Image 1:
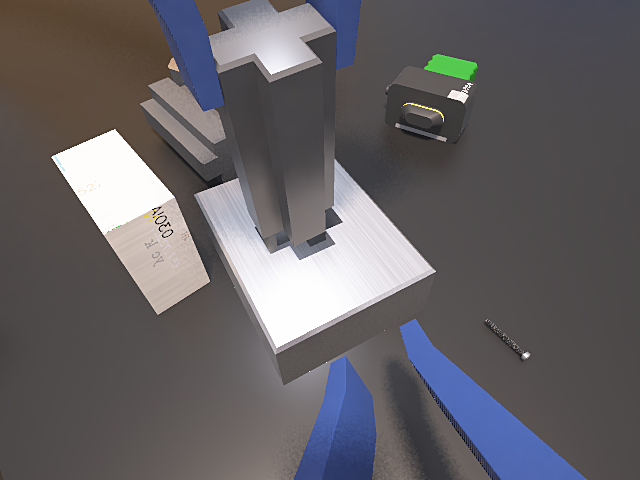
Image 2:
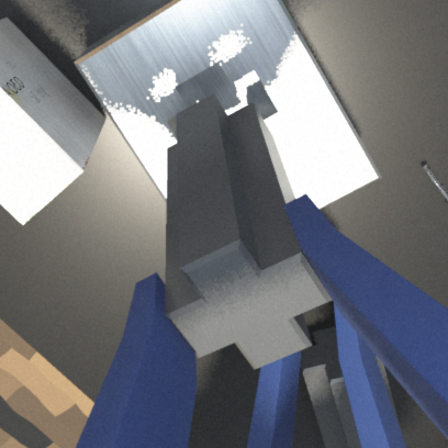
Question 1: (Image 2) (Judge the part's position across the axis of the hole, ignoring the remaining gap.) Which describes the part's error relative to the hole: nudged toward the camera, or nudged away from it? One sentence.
It's nudged away from the camera.
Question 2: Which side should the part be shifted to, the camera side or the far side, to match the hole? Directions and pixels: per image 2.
The camera side, 4.3 mm.
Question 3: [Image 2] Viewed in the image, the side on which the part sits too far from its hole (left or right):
Left
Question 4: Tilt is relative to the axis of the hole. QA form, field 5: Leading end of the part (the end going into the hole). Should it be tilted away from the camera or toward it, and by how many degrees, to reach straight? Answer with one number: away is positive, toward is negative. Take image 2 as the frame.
8°
